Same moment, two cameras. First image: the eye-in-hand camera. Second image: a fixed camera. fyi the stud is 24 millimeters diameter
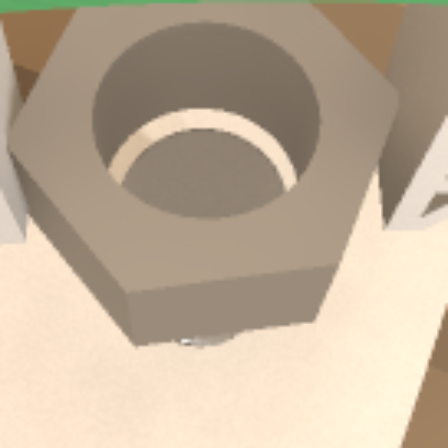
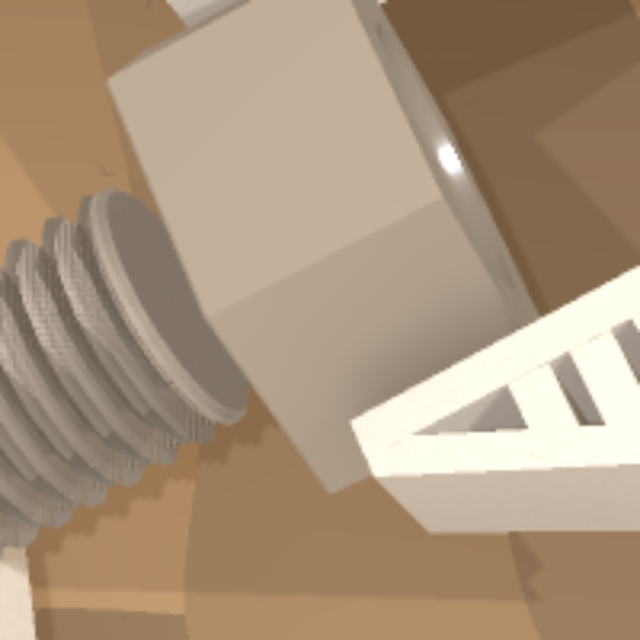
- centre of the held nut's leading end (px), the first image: (201, 192)
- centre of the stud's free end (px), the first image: (203, 205)
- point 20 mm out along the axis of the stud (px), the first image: (205, 149)
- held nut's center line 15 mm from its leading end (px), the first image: (205, 137)
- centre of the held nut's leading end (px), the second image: (230, 265)
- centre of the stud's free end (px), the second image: (179, 300)
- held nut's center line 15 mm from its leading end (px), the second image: (387, 185)
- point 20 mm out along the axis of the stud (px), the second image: (377, 181)
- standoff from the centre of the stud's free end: 5 mm
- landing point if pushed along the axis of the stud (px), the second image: (177, 297)
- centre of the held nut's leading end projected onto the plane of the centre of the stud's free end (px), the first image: (201, 206)
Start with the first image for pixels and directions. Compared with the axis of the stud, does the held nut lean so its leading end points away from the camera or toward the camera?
toward
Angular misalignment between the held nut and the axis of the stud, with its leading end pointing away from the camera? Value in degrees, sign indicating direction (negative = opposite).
-6
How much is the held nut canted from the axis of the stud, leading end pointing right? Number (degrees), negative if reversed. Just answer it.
-1
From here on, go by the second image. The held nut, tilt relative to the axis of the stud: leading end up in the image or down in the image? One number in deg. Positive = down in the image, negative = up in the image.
-4
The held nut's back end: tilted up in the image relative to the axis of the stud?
no
